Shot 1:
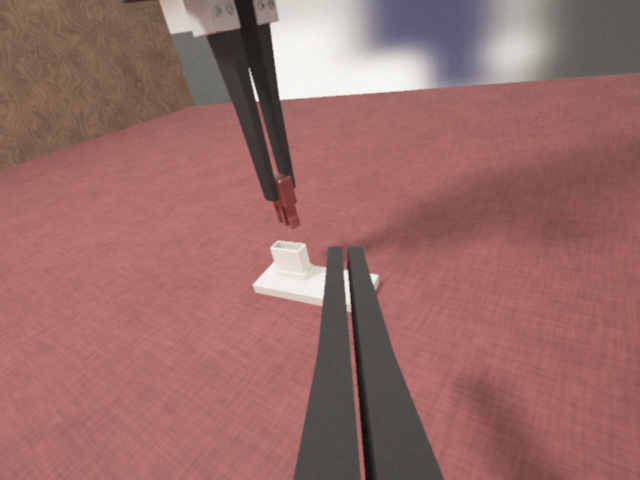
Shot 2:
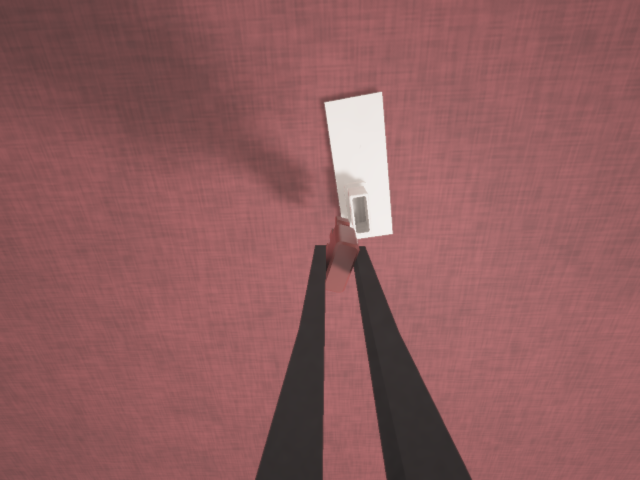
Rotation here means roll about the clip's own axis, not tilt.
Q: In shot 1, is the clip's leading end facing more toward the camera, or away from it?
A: Away
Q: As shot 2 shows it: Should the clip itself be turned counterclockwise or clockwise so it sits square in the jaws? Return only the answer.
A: Counterclockwise
